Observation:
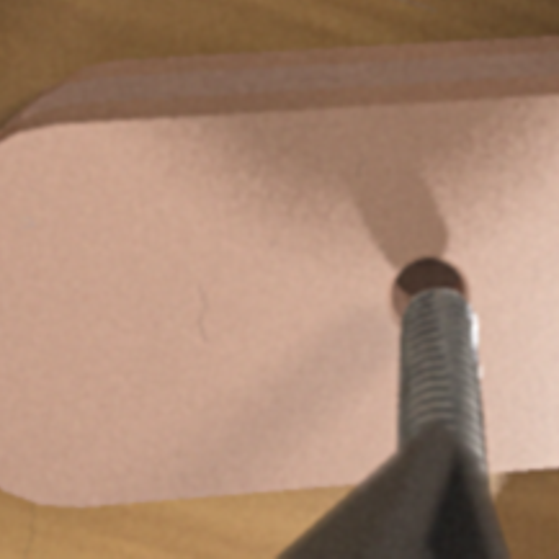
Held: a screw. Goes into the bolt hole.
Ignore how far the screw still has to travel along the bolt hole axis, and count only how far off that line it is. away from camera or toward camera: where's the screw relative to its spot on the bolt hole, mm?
toward camera, 0.8 mm
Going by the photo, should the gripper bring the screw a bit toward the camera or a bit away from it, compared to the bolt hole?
A bit away from the camera, 0.8 mm.
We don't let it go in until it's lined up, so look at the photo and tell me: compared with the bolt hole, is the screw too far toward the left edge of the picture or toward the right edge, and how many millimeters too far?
Toward the right edge, 0.7 mm
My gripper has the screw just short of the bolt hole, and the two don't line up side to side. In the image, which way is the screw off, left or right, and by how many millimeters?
Right, 0.7 mm
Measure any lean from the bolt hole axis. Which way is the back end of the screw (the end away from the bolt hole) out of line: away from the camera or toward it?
Away from the camera
